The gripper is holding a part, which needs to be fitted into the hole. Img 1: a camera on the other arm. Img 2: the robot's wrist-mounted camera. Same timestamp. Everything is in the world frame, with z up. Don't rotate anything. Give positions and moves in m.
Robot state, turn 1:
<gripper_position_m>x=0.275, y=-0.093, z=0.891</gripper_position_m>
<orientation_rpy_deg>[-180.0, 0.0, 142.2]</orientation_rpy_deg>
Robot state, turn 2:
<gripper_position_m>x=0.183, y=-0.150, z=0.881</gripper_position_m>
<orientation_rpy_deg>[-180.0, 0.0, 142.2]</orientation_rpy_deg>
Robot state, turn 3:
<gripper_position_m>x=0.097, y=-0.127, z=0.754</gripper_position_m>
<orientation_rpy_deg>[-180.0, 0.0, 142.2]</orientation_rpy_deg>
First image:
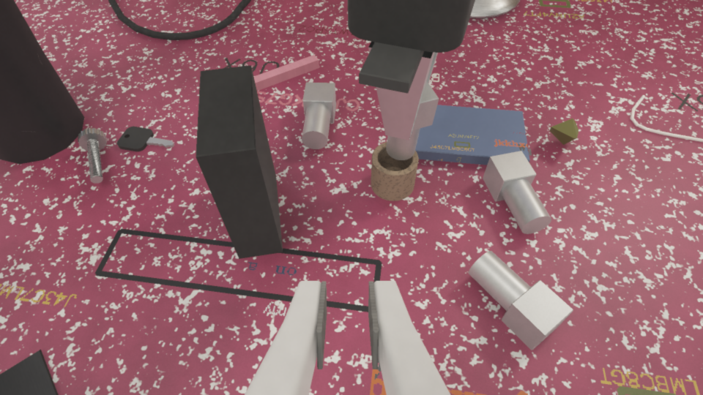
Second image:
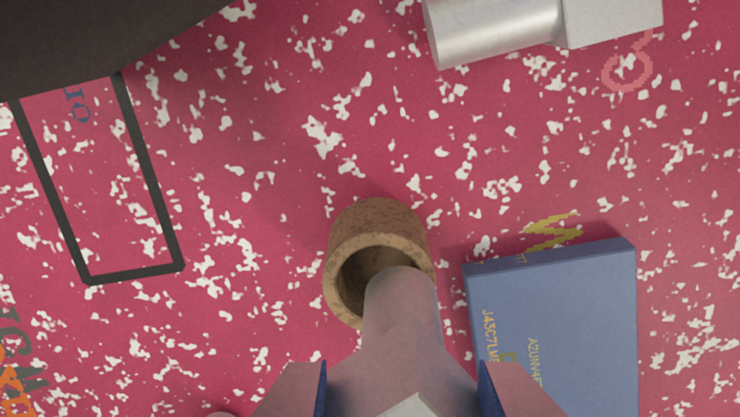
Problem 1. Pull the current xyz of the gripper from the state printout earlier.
x=0.097, y=-0.127, z=0.754
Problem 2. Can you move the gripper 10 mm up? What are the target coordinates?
x=0.097, y=-0.127, z=0.764
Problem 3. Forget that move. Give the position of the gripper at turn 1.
x=0.275, y=-0.093, z=0.891
